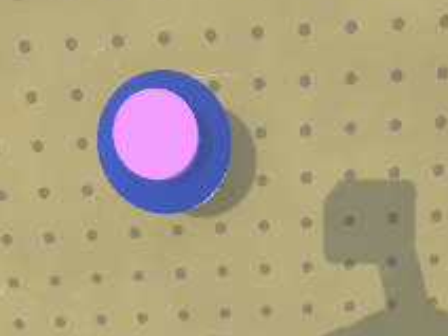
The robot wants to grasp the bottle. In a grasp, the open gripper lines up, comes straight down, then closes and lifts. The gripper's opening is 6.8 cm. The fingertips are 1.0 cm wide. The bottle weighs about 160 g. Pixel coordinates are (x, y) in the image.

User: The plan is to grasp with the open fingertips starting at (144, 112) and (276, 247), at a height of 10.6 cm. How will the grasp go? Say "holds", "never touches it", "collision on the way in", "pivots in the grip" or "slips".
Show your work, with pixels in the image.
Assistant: Way in: a finger hits the bottle at (146, 93).
Answer: collision on the way in
